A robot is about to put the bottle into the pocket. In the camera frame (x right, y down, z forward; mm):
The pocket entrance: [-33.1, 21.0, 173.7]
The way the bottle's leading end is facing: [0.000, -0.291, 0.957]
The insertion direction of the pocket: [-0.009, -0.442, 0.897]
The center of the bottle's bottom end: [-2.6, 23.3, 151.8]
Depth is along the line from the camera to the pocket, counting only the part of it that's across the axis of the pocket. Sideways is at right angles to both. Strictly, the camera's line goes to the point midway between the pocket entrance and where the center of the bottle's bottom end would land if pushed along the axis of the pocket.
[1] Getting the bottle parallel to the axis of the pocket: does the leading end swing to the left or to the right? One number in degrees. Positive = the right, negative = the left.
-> -2
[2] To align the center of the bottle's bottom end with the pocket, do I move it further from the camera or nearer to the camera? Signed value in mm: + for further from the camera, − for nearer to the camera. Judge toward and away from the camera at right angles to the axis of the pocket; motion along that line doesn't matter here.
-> 12.8
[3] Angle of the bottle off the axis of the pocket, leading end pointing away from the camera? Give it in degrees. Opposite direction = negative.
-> 9
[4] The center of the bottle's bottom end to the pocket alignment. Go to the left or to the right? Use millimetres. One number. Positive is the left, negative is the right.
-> 28.4
